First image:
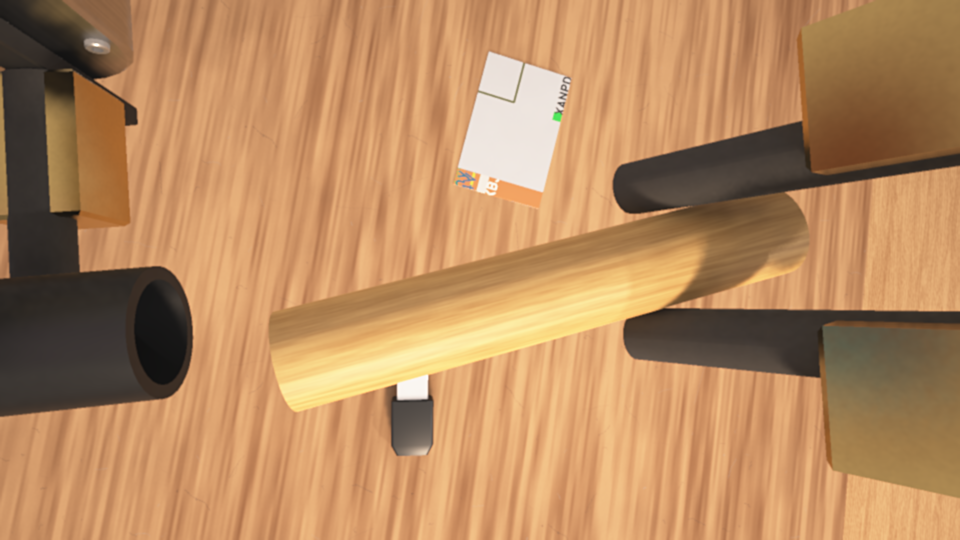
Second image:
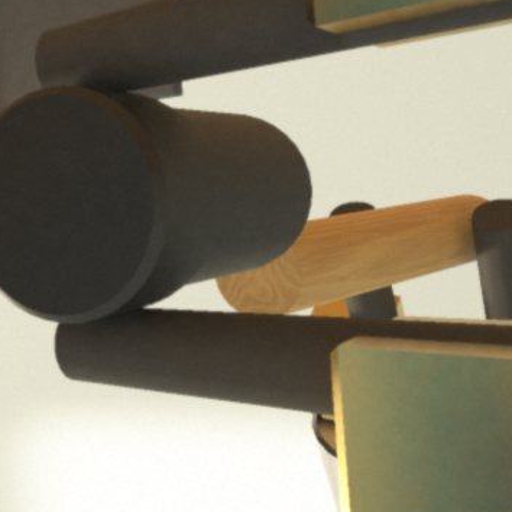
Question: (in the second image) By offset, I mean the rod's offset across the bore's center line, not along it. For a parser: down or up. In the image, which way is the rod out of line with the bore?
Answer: down
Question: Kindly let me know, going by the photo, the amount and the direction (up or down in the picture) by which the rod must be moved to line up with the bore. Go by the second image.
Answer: Up, 16 mm
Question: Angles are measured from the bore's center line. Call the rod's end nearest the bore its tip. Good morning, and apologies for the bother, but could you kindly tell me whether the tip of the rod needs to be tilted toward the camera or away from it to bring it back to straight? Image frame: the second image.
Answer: Toward
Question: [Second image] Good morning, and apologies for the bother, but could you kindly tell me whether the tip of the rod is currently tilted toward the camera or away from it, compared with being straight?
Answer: Away
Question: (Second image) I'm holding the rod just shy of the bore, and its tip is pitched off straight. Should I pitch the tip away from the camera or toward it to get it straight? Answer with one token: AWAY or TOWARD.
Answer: TOWARD
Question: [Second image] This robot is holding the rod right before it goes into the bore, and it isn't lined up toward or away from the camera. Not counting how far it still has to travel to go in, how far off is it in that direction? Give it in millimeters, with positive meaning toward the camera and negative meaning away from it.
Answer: -9 mm
